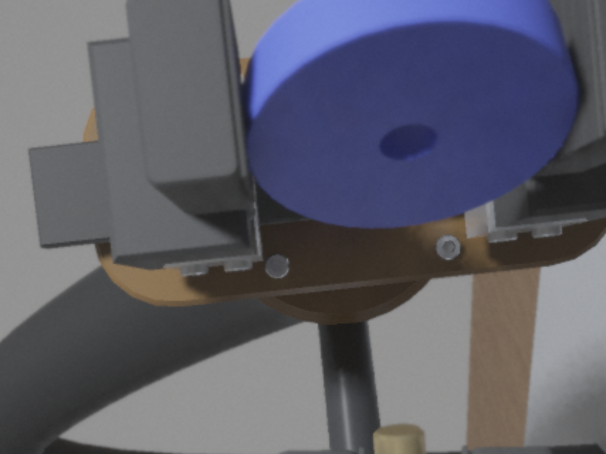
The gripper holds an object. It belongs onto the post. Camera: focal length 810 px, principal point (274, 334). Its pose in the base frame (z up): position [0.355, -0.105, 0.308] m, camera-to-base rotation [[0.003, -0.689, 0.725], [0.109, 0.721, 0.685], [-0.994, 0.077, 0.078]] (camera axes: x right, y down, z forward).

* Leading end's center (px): (408, 142)
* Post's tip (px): (398, 429)
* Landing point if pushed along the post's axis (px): (432, 428)
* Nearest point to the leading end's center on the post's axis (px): (373, 147)
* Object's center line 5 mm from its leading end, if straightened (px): (404, 99)

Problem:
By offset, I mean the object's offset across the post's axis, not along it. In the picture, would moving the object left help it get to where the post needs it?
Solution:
Yes

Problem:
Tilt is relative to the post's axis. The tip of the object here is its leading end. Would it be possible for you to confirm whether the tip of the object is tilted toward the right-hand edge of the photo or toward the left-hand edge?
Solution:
It is tilted toward the right-hand edge.

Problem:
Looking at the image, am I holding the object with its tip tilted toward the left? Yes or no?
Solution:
No

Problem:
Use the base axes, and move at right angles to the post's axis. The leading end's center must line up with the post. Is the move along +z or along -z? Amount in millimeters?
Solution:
+z, 4 mm

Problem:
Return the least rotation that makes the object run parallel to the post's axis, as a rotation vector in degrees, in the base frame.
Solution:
[1, 0, -33]

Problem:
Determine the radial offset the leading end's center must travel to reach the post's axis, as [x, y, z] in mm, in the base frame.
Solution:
[0.7, 0.6, 4.1]

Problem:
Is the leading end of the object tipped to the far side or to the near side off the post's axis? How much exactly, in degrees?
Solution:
Near side, 33°

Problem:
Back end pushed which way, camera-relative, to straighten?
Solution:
Toward the camera.

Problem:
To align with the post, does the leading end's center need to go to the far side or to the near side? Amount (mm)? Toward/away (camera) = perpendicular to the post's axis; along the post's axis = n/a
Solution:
Far side, 1 mm

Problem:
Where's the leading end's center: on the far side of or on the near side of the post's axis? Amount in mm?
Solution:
Near side, 1 mm

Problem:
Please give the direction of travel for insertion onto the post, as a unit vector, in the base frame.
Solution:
[-0.57, 0.82, -0.02]
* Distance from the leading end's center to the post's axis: 4 mm
